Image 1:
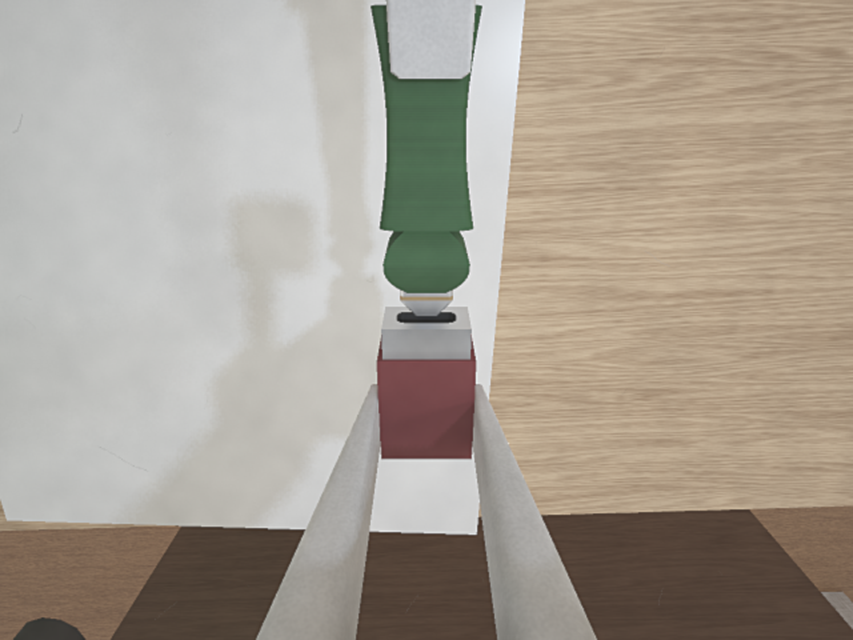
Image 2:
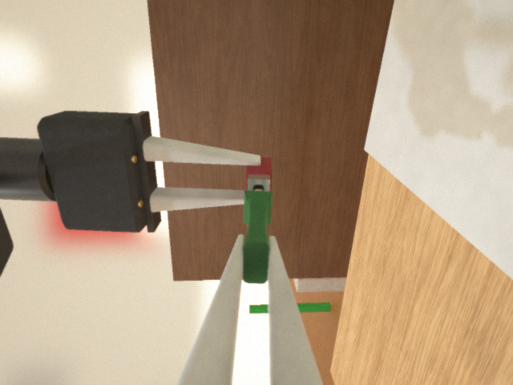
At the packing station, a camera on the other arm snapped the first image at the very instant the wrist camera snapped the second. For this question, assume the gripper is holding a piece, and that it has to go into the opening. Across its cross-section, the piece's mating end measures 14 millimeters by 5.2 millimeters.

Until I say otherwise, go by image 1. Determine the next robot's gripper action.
It's lined up and straight, so guide it straight in.
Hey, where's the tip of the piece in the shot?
x=426, y=314
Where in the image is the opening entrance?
x=426, y=317
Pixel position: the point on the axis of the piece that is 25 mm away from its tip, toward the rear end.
x=426, y=222
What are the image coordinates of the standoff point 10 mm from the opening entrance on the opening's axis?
x=426, y=282
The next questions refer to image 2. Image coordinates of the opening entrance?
x=258, y=195
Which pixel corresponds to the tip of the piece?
x=258, y=196
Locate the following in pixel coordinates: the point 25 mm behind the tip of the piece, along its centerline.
x=257, y=214
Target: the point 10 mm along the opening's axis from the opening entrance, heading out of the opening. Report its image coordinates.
x=258, y=202
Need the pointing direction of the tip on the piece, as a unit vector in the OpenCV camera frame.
[0.02, -0.42, 0.91]
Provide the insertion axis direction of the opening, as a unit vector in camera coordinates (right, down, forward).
[0.02, -0.42, 0.91]
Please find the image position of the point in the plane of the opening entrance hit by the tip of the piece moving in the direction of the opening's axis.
x=258, y=195
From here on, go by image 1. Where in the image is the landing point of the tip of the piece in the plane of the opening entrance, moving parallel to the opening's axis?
x=426, y=317
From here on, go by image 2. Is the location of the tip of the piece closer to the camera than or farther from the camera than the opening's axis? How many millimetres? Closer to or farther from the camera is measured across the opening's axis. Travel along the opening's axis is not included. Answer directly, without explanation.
0.0 mm
